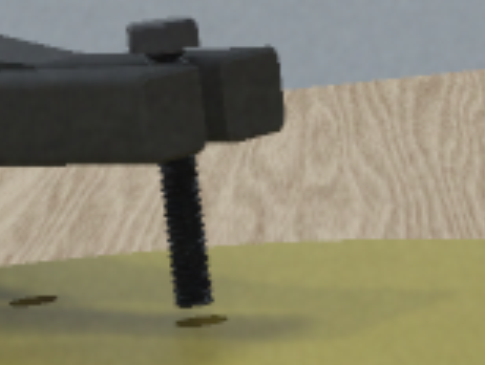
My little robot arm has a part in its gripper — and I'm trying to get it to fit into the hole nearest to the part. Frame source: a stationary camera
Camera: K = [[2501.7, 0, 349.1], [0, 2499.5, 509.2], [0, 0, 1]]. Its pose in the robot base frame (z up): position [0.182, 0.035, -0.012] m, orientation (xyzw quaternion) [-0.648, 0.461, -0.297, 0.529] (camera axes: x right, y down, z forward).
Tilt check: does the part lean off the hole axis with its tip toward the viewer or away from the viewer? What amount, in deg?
0°
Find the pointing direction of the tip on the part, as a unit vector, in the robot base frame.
[0.00, 0.00, -1.00]
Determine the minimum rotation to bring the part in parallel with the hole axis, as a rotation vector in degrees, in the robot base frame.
[0, 0, 0]
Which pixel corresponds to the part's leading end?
(194, 304)
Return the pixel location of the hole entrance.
(201, 321)
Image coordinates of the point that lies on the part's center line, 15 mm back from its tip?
(176, 148)
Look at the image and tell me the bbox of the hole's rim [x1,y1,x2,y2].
[174, 315, 228, 327]
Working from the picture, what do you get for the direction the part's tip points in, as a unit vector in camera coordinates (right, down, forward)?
[0.10, 0.96, 0.26]
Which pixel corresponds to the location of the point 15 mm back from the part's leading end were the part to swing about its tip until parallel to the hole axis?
(175, 148)
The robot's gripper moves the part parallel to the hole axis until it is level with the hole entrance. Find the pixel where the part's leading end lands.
(196, 321)
